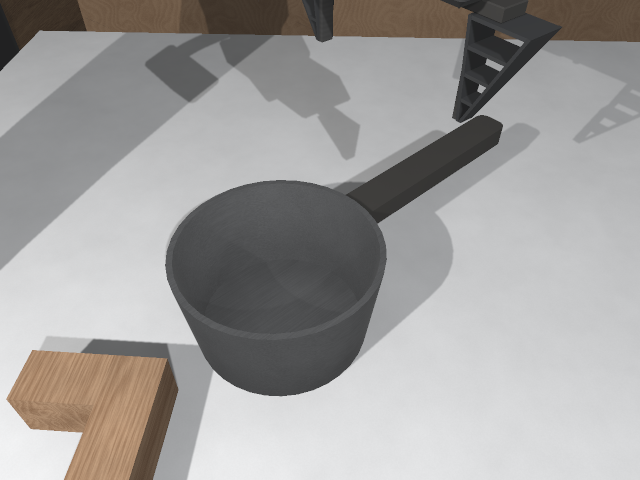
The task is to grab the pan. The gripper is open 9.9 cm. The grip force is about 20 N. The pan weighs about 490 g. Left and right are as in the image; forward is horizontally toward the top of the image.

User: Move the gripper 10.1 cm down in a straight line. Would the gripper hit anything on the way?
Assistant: No
